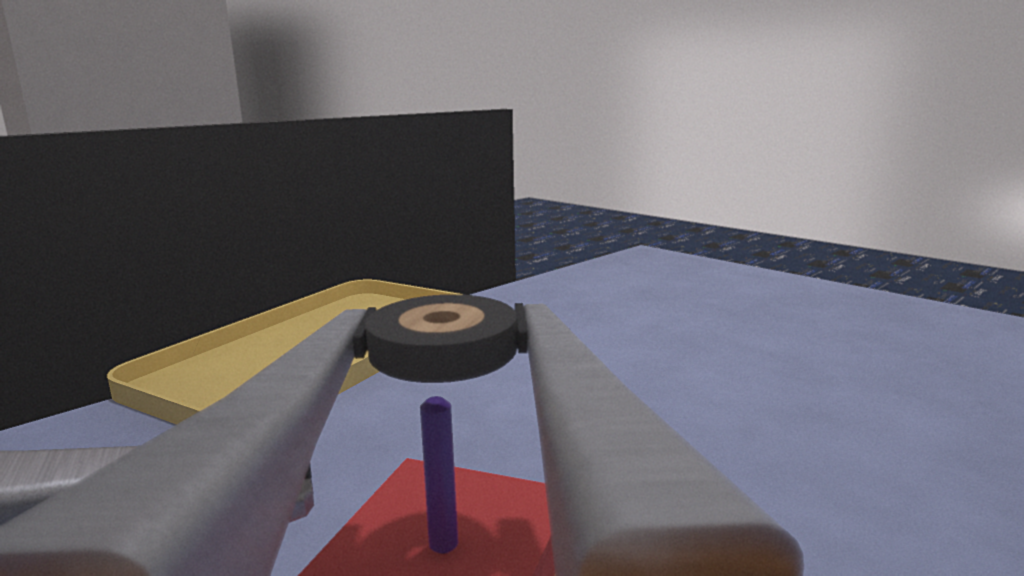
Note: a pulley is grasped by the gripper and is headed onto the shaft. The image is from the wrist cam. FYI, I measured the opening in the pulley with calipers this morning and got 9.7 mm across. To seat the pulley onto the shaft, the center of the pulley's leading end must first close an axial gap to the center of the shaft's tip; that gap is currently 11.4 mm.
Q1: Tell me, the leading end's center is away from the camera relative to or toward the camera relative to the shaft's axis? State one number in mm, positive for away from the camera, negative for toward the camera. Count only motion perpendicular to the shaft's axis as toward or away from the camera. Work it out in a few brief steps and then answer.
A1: Leading end at (443, 352), shaft at (435, 400)
Gap along the axis ≈ 11.4 mm
Pushed straight on, it lands at (445, 392)
Its miss has a component of 6.7 px away from the camera
Scale that way ≈ 1.69 px/mm
Offset = 6.7 / 1.69 = 4.0 mm
Final answer: 4.0

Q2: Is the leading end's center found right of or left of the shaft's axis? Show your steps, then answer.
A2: Leading end at (443, 352), shaft at (435, 400)
Gap along the axis ≈ 11.4 mm
Pushed straight on, it lands at (445, 392)
Its miss has a component of 11.0 px right
Scale that way ≈ 3.83 px/mm
Offset = 11.0 / 3.83 = 2.9 mm
Final answer: Right

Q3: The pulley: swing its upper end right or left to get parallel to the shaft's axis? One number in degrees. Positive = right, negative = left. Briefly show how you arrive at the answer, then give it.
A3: Leading end at (443, 352)
10 mm back along its center line: (441, 316)
If it were straight, that would be at (441, 316)
The difference has a component of 0.0 px right
At about 3.92 px/mm, that's 0.0 / 3.92 = 0.0 mm
Its upper end leans asin(0.0 / 10) = 0° that way
Final answer: 0
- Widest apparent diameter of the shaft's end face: 18 px
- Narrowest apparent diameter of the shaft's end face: 8 px
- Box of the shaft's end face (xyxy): [426, 396, 444, 404]
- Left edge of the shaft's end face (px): (426, 400)
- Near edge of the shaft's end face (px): (435, 404)
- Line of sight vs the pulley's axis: 68°
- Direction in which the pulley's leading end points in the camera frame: [0.02, 0.96, 0.29]
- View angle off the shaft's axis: 64°
